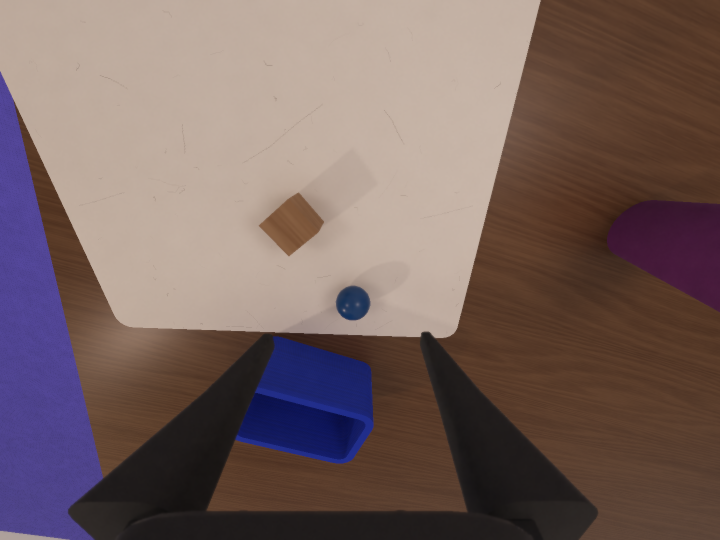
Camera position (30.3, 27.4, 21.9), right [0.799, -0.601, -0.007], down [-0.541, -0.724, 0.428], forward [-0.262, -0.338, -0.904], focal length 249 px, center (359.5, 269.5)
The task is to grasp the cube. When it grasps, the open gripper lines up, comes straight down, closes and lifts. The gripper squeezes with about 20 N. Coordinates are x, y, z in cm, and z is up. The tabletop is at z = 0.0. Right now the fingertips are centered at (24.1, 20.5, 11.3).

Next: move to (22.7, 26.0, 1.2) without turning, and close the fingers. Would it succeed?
Yes.

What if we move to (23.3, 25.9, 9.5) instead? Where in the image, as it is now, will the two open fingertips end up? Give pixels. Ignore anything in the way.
(202, 262) and (348, 260)

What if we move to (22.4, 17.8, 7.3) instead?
(301, 336) and (408, 335)

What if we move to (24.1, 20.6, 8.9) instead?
(285, 313) and (411, 312)

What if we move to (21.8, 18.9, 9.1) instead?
(277, 350) and (396, 348)
